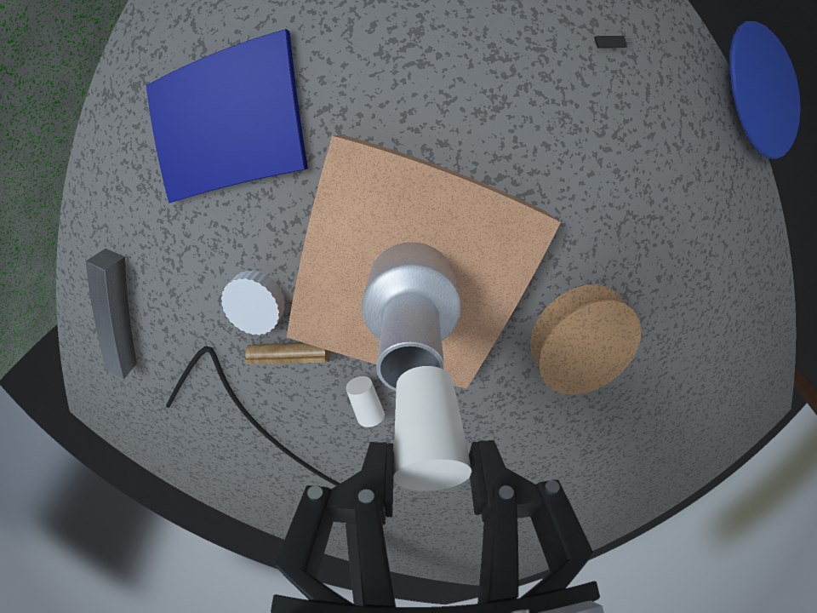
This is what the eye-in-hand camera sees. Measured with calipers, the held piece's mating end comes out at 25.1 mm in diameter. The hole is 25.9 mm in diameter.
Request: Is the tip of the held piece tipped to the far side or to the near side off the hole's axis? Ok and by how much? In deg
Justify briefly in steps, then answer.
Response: If it were straight, the held piece would be seen about 44° from end-on
It's seen about 51° from end-on
Its back end leans 51 - 44 = 7° to the far side, so its tip points to the near side
Answer: Near side, 7°
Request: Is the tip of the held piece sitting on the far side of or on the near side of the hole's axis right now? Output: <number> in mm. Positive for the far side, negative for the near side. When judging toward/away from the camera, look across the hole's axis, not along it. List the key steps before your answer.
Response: Tip at (424, 385), hole at (410, 370)
Gap along the axis ≈ 8.6 mm
Pushed straight in, it lands at (424, 371)
Its miss has a component of 1.4 px to the far side
Scale that way ≈ 1.74 px/mm
Offset = 1.4 / 1.74 = 0.8 mm
Answer: 0.8
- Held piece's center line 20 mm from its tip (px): (428, 425)
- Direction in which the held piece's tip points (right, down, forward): [-0.03, -0.62, 0.78]
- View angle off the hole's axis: 41°
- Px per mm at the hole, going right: 2.3
